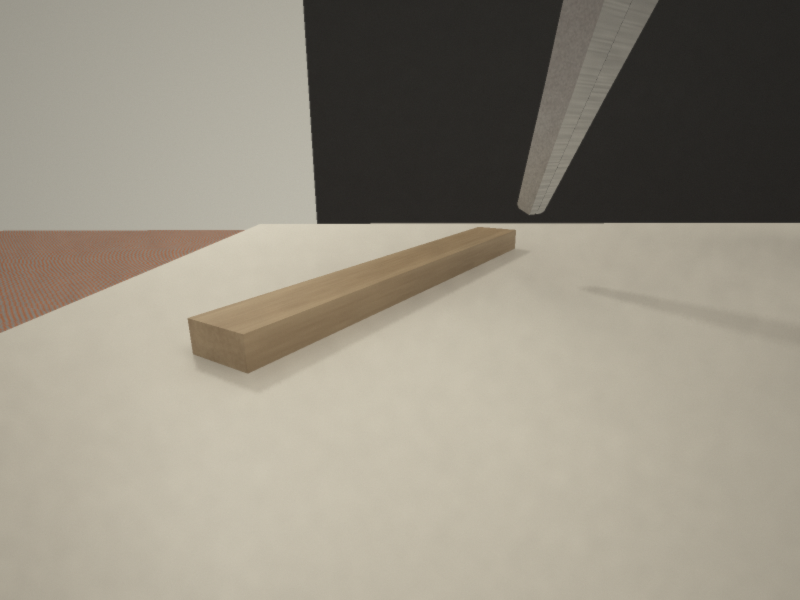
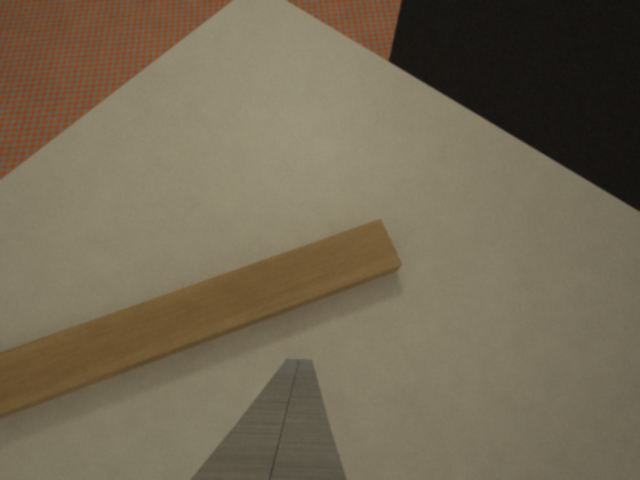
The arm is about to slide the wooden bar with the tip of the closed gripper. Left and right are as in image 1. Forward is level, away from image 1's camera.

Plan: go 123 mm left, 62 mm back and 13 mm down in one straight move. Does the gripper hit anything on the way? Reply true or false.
false
